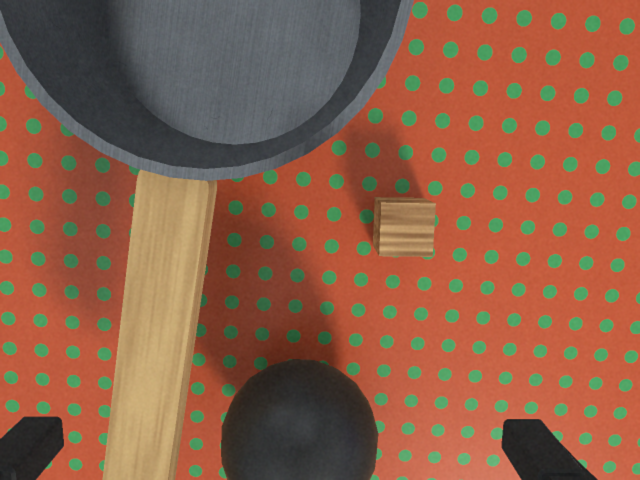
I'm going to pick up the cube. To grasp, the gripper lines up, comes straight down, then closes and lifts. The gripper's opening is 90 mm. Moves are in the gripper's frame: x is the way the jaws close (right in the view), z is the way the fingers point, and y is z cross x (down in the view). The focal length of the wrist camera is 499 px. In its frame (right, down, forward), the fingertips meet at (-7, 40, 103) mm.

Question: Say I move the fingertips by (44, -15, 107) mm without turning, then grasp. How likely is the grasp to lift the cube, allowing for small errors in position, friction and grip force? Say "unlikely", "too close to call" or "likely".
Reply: too close to call

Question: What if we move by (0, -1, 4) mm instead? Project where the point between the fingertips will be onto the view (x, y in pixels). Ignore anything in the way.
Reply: (285, 418)

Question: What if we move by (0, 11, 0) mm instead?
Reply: (284, 479)

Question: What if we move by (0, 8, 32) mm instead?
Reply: (291, 394)

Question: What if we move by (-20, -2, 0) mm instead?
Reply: (186, 424)

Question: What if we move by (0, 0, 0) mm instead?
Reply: (284, 432)

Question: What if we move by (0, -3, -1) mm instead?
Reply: (284, 420)

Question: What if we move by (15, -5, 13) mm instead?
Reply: (352, 381)
